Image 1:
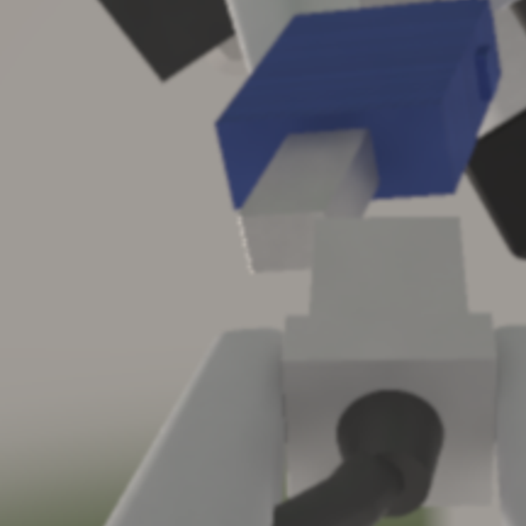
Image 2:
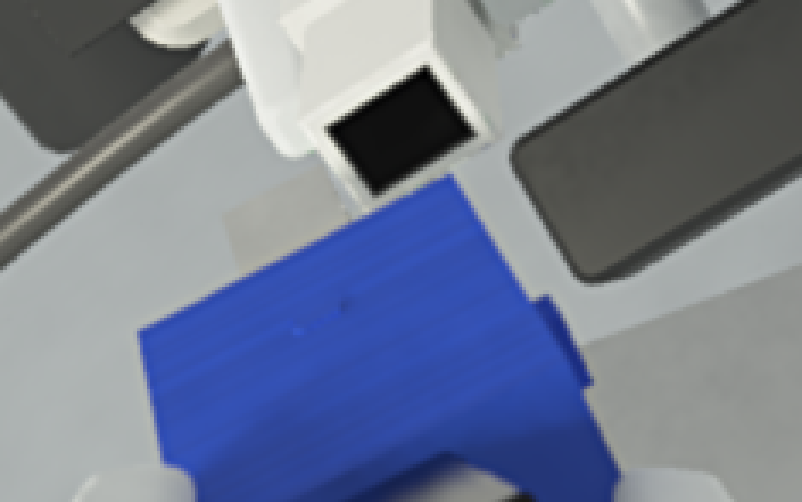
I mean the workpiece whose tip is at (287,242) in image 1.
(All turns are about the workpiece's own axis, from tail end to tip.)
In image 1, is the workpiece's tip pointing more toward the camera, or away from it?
Toward

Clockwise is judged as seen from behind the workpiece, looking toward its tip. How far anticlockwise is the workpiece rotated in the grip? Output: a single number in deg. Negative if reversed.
25

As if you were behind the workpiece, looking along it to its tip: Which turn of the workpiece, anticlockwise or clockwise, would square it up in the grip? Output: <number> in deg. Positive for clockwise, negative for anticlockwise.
25

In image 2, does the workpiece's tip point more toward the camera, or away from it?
Away
